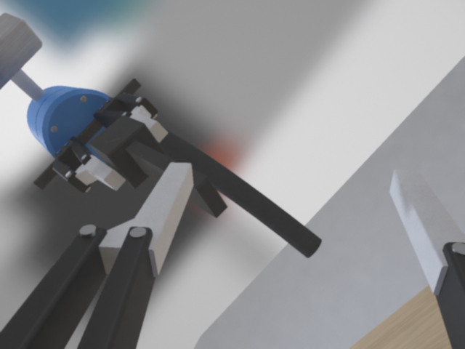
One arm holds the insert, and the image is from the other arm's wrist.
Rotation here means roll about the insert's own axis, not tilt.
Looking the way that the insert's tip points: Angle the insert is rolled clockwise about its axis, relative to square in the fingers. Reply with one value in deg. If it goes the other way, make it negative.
-8

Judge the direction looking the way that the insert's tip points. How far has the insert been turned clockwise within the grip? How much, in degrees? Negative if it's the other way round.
-8
